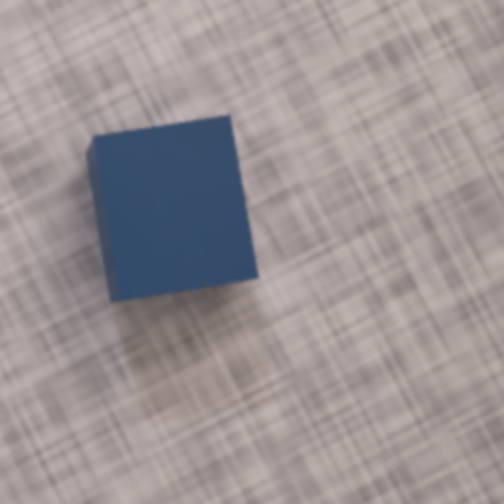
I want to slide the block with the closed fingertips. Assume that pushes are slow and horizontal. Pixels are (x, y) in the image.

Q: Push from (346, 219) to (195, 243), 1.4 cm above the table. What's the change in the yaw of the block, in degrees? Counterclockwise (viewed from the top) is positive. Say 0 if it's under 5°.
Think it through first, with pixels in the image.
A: In the image, it goes mostly left.
The center of mass is at (167, 212).
The push's line passes below the center of mass.
Pushing left, below the center of mass, turns it clockwise.
Answer: -15
